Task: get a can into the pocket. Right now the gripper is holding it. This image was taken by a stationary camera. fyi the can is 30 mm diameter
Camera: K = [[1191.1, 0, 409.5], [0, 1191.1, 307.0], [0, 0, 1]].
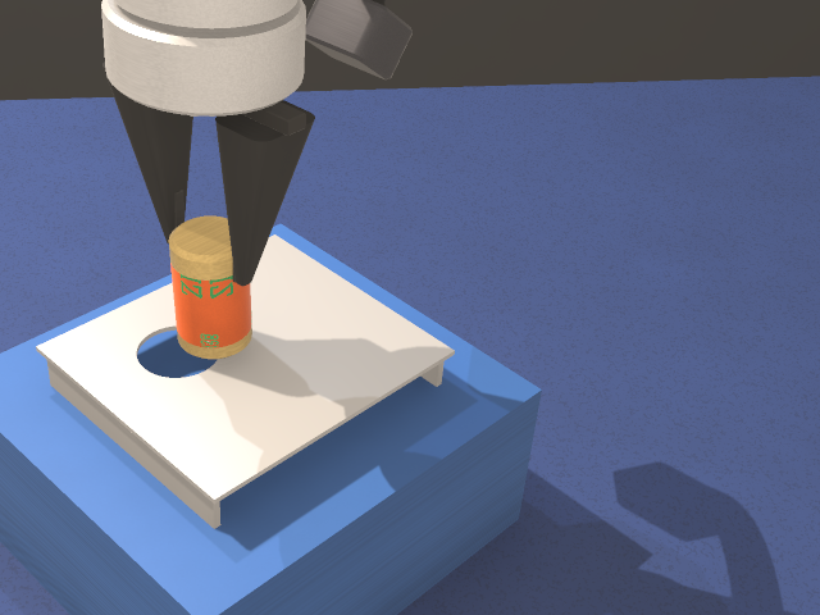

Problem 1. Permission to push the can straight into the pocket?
Not yet. Shift the can 14.9 mm left and 2.8 mm closer to the camera. Then slide it straight in.
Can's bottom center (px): [215, 338]
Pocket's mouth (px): [178, 351]
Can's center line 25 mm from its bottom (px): [212, 289]
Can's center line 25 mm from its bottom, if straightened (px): [213, 288]
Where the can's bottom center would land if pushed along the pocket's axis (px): [215, 344]
